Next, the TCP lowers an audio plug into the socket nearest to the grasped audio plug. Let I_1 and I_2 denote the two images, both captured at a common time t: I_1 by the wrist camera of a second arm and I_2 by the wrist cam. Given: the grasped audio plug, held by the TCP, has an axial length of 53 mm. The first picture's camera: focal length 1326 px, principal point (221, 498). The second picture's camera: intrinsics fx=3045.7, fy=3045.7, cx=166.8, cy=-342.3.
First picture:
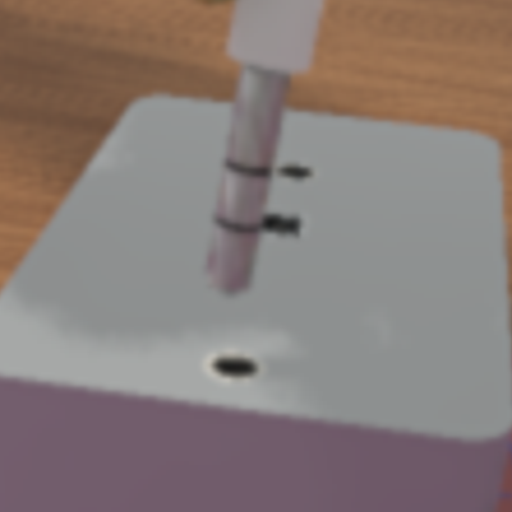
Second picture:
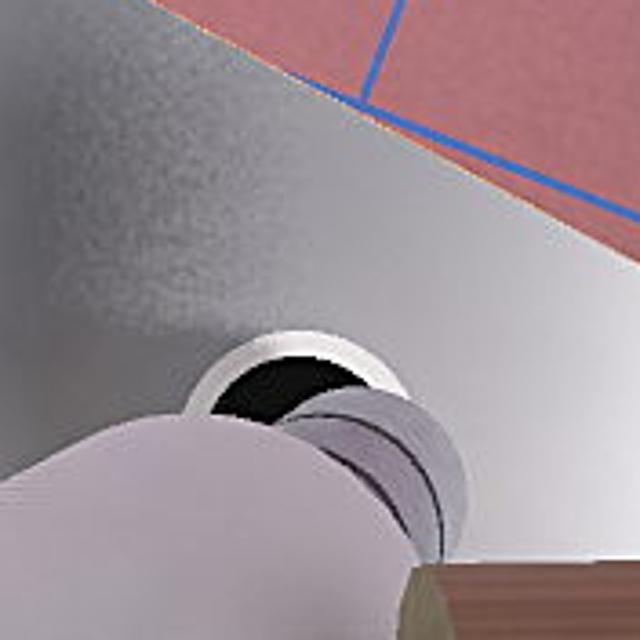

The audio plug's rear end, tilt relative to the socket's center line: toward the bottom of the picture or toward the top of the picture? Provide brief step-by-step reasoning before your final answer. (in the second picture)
Leading end at (364, 491)
20 mm back along its center line: (267, 596)
If it were straight, that would be at (373, 565)
The difference has a component of 32.6 px toward the bottom of the picture
At about 43.89 px/mm, that's 32.6 / 43.89 = 0.7 mm
Its rear end leans asin(0.7 / 20) = 2° that way, so its leading end points toward the top of the picture
=> down

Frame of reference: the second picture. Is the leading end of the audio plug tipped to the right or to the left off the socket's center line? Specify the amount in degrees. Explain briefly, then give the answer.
Leading end at (364, 491)
20 mm back along its center line: (267, 596)
If it were straight, that would be at (373, 565)
The difference has a component of 106.6 px to the left
At about 42.31 px/mm, that's 106.6 / 42.31 = 2.5 mm
Its rear end leans asin(2.5 / 20) = 7° that way, so its leading end points to the right
=> 7 degrees right
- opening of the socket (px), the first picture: (234, 366)
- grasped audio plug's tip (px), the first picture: (226, 288)
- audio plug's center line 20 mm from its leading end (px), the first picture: (253, 141)
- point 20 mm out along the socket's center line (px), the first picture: (245, 231)
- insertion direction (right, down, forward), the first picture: [-0.07, 0.83, 0.56]
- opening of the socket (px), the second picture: (299, 458)
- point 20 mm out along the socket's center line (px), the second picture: (292, 513)
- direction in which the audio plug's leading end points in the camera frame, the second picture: [0.18, 0.14, 0.97]
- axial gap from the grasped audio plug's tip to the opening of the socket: 12.0 mm
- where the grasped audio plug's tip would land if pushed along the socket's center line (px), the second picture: (361, 461)
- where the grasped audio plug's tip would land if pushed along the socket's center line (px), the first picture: (220, 368)

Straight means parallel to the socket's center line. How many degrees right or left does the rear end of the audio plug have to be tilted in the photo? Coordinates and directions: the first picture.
6° left.

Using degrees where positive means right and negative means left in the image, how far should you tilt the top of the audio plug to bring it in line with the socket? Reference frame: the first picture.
-6°

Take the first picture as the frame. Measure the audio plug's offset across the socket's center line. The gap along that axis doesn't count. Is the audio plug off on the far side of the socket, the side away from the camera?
No
